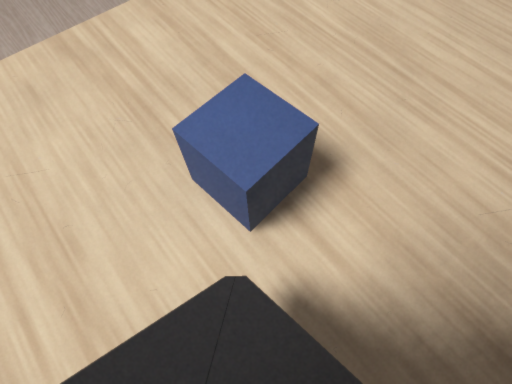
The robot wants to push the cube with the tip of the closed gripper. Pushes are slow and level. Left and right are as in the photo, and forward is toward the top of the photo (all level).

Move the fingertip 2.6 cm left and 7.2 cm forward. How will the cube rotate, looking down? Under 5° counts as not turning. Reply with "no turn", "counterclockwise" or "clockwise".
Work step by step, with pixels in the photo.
The push goes from (236, 292) to (186, 143).
In the photo, it goes mostly up.
The center of mass is at (247, 155). Projected to the push's height, it's at (246, 140).
The push's line passes left of the center of mass.
Pushing up, left of the center of mass, turns it clockwise.
Answer: clockwise
